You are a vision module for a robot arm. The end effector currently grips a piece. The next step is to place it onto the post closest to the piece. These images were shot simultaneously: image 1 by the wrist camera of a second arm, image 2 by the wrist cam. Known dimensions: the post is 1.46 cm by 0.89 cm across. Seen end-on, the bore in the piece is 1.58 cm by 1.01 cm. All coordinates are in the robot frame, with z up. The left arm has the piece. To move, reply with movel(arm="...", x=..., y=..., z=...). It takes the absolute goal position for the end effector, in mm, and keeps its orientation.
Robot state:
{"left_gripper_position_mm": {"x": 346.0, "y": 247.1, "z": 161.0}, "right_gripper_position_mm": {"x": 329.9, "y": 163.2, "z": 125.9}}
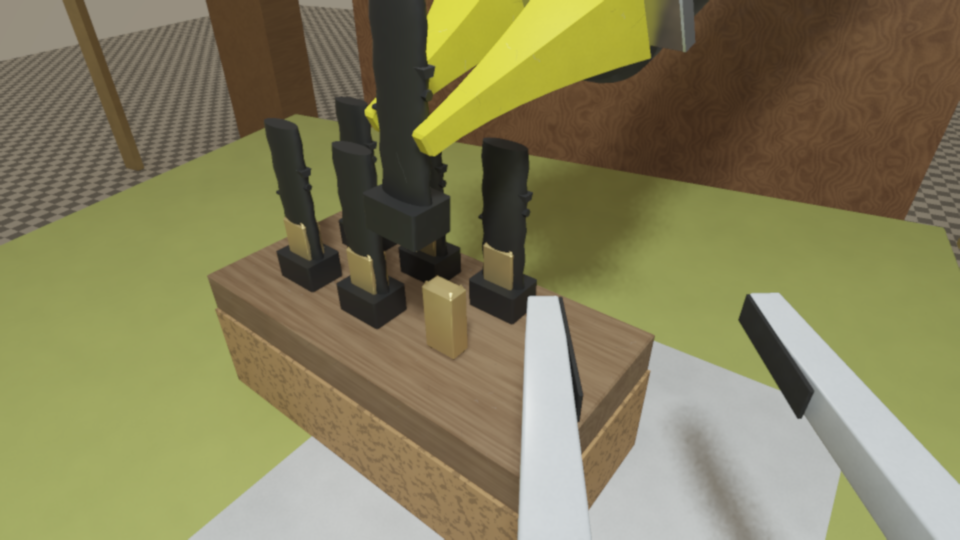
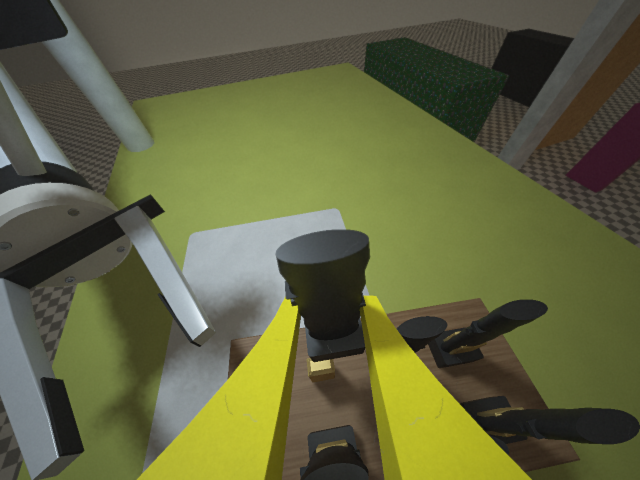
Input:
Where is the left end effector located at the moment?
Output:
{"x": 346.0, "y": 247.1, "z": 161.0}
